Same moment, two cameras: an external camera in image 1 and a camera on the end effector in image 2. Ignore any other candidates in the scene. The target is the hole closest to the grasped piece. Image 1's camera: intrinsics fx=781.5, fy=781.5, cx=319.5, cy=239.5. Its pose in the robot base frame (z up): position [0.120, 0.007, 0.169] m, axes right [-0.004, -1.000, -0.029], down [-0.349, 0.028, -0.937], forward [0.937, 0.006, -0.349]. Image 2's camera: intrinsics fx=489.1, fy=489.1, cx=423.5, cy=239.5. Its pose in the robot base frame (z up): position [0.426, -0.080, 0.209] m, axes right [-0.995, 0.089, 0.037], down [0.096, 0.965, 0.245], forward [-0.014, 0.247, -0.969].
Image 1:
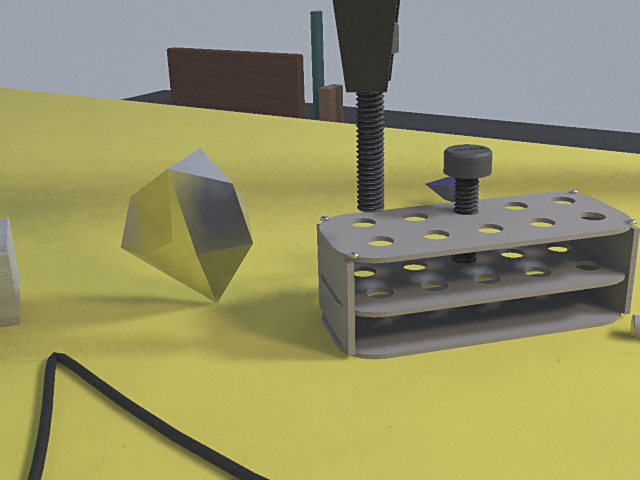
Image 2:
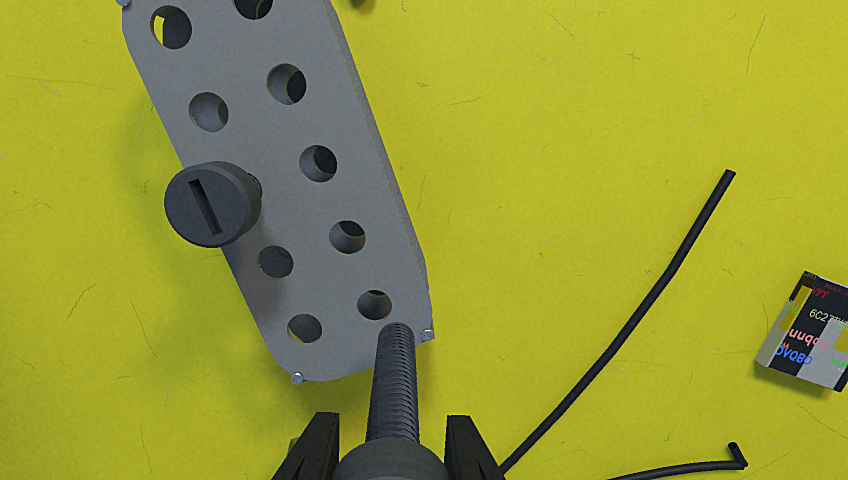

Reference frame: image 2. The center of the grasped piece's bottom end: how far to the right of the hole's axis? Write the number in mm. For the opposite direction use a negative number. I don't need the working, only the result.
8.4
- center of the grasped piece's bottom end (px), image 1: (370, 208)
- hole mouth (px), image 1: (380, 240)
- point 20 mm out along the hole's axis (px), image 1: (380, 197)
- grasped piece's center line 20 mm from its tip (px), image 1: (370, 162)
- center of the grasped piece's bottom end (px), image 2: (396, 338)
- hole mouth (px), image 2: (374, 306)
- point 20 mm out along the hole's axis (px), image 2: (370, 330)
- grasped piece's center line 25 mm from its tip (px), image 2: (394, 379)
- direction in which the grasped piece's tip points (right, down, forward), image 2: [-0.04, -0.24, 0.97]
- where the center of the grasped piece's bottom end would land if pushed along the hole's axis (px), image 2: (397, 316)
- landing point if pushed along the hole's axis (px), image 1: (371, 247)
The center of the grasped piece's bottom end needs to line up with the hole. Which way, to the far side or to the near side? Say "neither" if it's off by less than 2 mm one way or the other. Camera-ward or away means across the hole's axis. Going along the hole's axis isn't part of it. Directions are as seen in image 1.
far side
